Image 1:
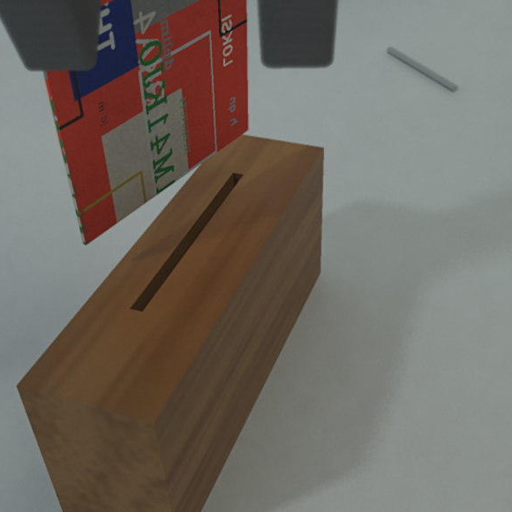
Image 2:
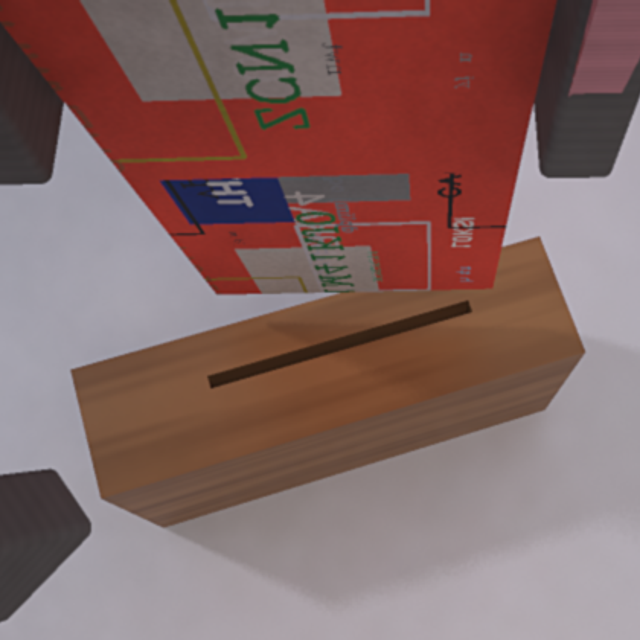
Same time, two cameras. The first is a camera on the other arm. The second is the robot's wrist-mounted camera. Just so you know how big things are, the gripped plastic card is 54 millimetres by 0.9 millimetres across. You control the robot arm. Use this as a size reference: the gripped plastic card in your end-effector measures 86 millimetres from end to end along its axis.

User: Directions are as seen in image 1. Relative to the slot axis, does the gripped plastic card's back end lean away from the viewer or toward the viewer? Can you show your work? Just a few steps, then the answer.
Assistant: Bottom at (172, 182)
30 mm back along its center line: (159, 57)
If it were straight, that would be at (156, 50)
The difference has a component of 6.1 px toward the viewer
At about 2.02 px/mm, that's 6.1 / 2.02 = 3.0 mm
Its back end leans asin(3.0 / 30) = 6° that way, so its bottom points away from the viewer
Final answer: Toward

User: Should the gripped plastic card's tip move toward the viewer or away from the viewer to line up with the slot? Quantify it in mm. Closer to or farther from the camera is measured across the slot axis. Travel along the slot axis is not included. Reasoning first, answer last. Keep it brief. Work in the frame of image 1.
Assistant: Image 1: bottom at (172, 182), slot at (193, 234)
Image 2: bottom at (354, 290), slot at (341, 343)
Let g be the gap along the axis, d the offset away from image 1's camera, and s the offset to the right in image 1
s ≈ -3.1 mm
In image 1 it looks 11.9 mm out along the axis: 0.82 g + 0.57 d + 0.01 s = 11.9
In image 2 it looks 4.0 mm across the axis (right is positive): 0.8 d + 0.6 s = 4.0
Solving: g = 9.5 mm, d = 7.3 mm
Final answer: 7.3 mm toward

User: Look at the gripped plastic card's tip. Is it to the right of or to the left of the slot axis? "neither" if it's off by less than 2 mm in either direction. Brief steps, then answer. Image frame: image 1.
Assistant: Bottom at (172, 182), slot at (193, 234)
Gap along the axis ≈ 9.4 mm
Pushed straight in, it lands at (177, 217)
Its miss has a component of 13.5 px to the left
Scale that way ≈ 4.36 px/mm
Offset = 13.5 / 4.36 = 3.1 mm
Final answer: Left

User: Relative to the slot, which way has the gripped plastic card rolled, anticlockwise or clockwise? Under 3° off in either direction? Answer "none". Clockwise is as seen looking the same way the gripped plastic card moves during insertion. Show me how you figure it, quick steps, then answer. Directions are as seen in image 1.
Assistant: Across its bottom, its midline runs from (89, 241) to (243, 132)
Matched to the slot, that would run from (120, 254) to (216, 123)
So it's rolled about 17° clockwise
Final answer: Clockwise
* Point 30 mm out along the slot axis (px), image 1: (179, 110)
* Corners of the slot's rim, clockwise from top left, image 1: (233, 172), (243, 174), (142, 311), (129, 308)
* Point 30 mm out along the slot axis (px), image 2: (331, 276)
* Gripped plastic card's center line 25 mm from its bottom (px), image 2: (338, 235)
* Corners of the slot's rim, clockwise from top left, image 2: (207, 375), (468, 300), (472, 312), (210, 388)
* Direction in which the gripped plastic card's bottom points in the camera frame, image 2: [0.03, 0.15, 0.99]
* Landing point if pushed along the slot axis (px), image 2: (356, 310)
